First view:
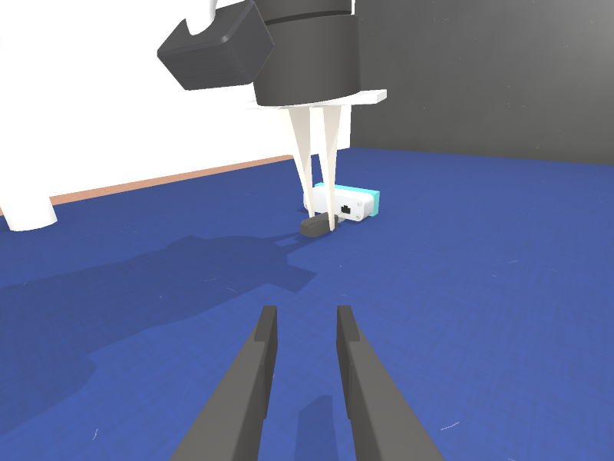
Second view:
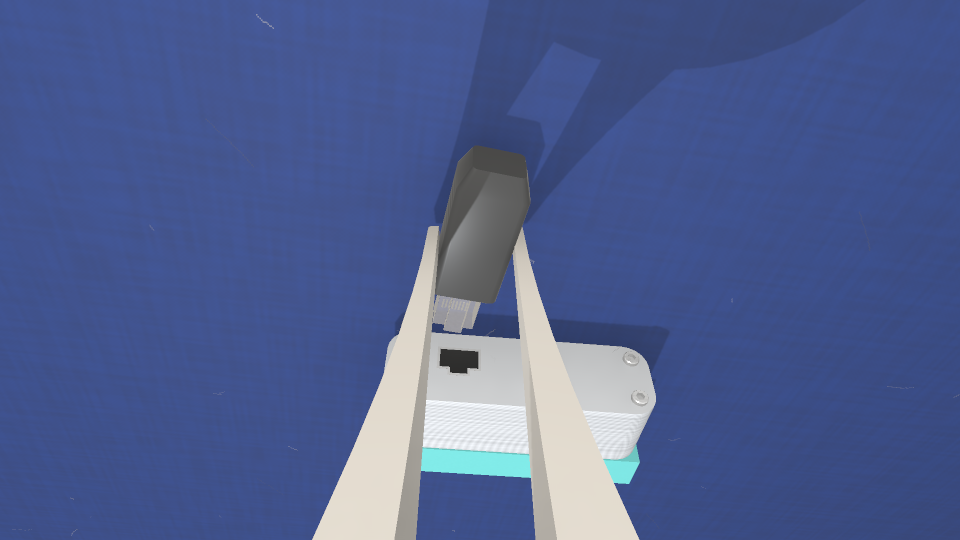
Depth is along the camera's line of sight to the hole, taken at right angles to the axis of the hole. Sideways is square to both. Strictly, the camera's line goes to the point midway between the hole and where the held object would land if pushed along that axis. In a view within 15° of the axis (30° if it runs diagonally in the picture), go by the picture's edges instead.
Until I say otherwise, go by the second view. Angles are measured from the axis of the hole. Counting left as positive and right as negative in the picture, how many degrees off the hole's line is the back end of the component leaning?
-7°

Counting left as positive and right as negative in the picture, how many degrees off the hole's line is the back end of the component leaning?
-7°

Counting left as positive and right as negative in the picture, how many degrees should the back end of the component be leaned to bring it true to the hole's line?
7°

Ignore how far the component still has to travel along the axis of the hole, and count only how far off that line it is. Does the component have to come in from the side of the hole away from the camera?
Yes

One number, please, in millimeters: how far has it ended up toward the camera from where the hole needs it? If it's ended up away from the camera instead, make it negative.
-1.5 mm

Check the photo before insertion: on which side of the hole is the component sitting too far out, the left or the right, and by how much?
The left, 3.4 mm
